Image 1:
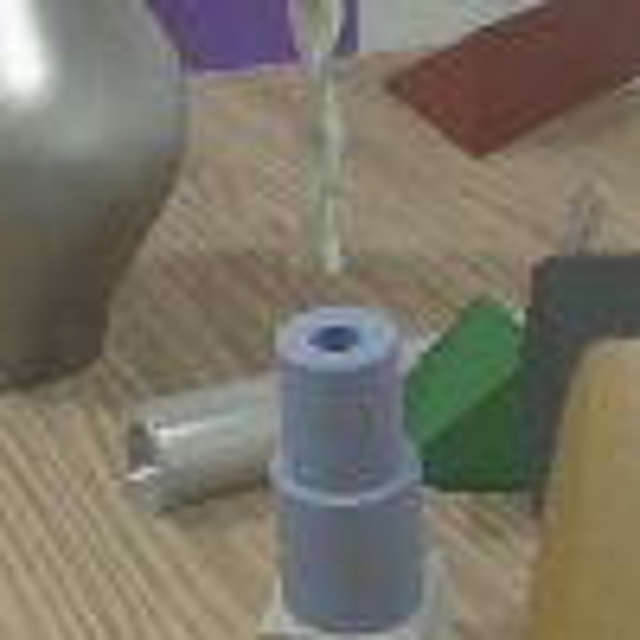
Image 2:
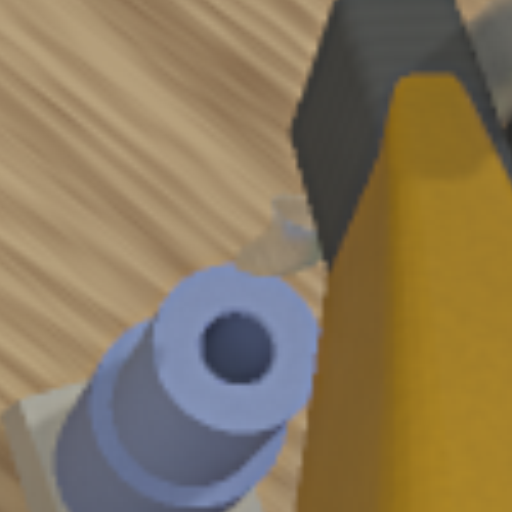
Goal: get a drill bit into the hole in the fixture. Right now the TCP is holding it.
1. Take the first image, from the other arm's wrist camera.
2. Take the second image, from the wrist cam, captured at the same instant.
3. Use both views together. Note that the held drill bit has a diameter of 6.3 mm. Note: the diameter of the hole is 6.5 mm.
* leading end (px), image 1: [314, 268]
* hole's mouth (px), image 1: [336, 336]
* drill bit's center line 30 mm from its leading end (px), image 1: [314, 21]
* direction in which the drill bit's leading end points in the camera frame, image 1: [0.01, 0.94, 0.34]
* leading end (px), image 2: [267, 251]
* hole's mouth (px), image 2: [238, 347]
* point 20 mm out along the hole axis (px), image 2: [302, 265]
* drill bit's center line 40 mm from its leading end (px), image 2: [441, 111]
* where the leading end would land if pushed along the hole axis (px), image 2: [232, 300]
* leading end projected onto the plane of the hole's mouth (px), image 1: [320, 353]
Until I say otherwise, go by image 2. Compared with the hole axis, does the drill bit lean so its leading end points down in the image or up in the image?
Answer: up
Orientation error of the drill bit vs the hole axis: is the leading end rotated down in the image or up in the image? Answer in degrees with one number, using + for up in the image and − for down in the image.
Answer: 8
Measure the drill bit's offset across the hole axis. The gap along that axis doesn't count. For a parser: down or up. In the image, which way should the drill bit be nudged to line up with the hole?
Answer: down
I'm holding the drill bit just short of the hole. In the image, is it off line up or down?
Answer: up
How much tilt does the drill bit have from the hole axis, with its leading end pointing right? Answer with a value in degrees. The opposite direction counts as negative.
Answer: 0
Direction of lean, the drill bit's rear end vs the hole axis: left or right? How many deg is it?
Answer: 0°
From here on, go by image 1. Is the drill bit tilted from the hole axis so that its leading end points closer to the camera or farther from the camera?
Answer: closer
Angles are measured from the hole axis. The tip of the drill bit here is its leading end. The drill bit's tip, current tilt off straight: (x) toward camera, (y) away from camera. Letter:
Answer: x
